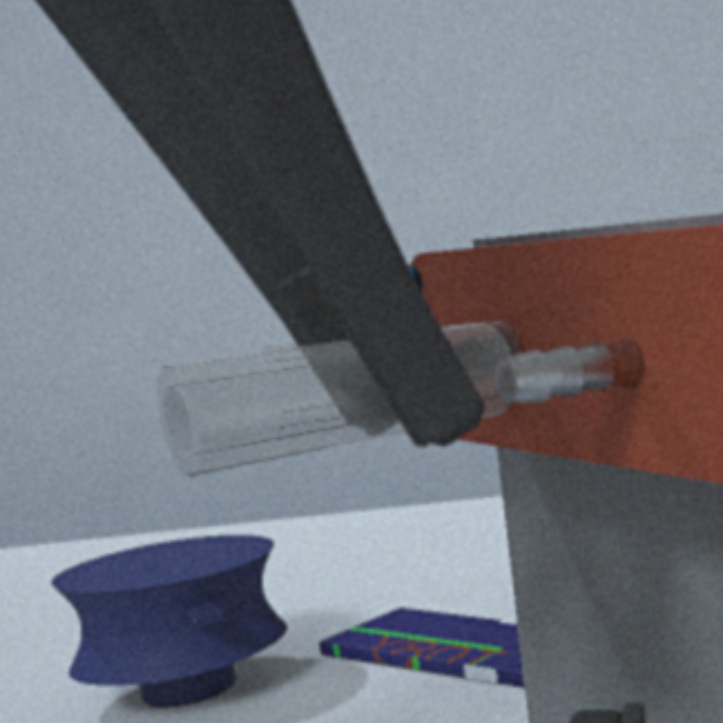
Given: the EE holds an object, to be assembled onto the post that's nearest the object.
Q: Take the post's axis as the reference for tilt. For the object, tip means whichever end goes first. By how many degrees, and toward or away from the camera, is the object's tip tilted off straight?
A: 2 degrees, away from the camera.
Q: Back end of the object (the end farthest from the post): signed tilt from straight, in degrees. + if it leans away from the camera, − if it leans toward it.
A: -2°
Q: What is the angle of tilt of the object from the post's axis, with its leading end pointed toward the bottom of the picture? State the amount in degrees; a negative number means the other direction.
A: -1
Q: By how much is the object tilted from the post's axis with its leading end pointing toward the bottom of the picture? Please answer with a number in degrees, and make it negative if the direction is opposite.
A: -1
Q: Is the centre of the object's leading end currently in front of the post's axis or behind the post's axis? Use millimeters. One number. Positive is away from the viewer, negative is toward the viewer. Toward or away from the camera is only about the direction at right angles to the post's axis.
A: -2.1
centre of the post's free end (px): x=505, y=381
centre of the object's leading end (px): x=490, y=368
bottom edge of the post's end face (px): x=509, y=401
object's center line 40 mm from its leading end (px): x=187, y=419
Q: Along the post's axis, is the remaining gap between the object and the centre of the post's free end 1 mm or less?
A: no
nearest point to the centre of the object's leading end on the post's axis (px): x=485, y=384
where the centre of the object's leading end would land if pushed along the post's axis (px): x=510, y=365
